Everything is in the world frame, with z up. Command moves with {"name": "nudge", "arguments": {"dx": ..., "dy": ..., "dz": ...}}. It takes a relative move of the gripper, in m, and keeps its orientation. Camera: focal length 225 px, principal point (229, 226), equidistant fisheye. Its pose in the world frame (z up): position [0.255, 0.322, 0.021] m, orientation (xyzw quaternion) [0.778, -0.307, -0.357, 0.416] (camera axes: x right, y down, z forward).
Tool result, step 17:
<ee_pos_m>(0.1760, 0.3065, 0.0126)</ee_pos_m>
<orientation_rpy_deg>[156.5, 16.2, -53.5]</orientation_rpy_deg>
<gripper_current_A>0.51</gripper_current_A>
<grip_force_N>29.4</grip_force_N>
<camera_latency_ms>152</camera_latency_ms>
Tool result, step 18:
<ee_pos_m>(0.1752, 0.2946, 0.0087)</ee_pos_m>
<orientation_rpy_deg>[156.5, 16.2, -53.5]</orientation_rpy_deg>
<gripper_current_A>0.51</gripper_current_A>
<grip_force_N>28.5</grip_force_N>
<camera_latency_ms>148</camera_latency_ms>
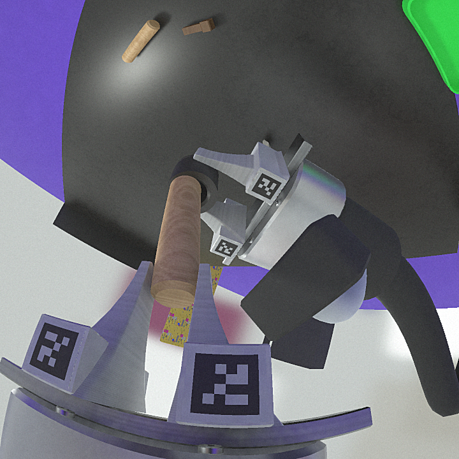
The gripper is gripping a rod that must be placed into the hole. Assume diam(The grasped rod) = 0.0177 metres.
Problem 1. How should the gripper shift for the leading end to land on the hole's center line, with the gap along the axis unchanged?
{"name": "nudge", "arguments": {"dx": -0.0020, "dy": -0.0055, "dz": 0.0011}}

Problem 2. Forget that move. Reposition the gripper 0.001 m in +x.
{"name": "nudge", "arguments": {"dx": 0.0010, "dy": 0.0000, "dz": 0.0000}}
